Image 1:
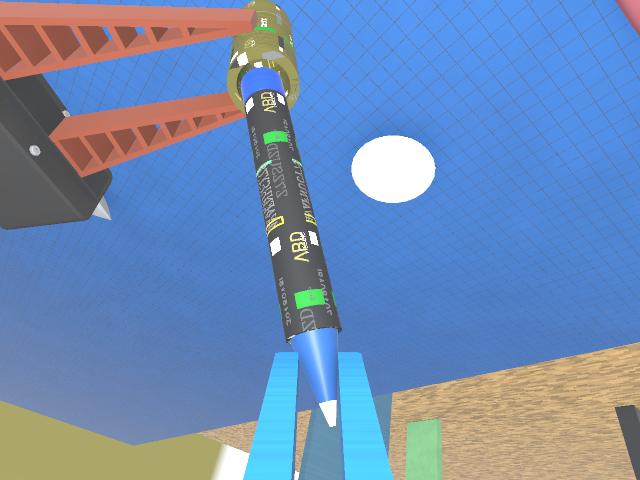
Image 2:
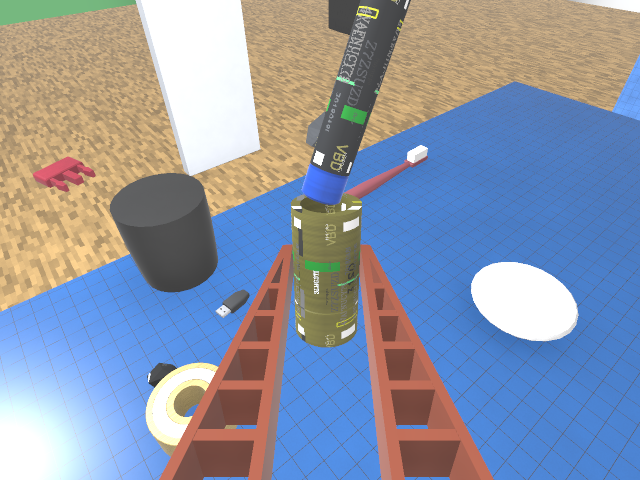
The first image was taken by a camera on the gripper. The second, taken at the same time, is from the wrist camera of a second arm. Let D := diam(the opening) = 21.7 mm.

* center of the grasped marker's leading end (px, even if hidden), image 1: (261, 83)
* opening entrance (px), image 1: (263, 86)
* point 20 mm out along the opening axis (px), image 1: (263, 110)
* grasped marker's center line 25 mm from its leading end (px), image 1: (271, 130)
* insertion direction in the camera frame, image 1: [-0.10, -0.73, 0.68]
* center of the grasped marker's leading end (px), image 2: (320, 197)
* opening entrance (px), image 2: (326, 203)
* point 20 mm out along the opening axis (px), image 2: (326, 154)
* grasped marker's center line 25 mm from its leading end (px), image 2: (340, 137)
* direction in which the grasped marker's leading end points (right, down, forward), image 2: [-0.31, 0.88, 0.35]
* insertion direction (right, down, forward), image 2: [0.00, 0.90, 0.43]
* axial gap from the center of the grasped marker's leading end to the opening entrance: 2 mm
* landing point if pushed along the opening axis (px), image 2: (320, 203)
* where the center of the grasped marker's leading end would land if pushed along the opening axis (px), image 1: (261, 80)
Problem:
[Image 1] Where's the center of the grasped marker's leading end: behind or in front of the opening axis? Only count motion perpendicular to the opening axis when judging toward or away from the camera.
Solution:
in front
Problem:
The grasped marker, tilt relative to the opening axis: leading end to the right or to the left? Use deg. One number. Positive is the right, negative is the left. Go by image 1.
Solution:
-9
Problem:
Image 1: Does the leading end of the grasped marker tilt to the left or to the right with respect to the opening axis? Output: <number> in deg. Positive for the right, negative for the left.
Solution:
-9
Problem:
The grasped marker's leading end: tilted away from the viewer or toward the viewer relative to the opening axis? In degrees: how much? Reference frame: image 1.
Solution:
16 deg toward
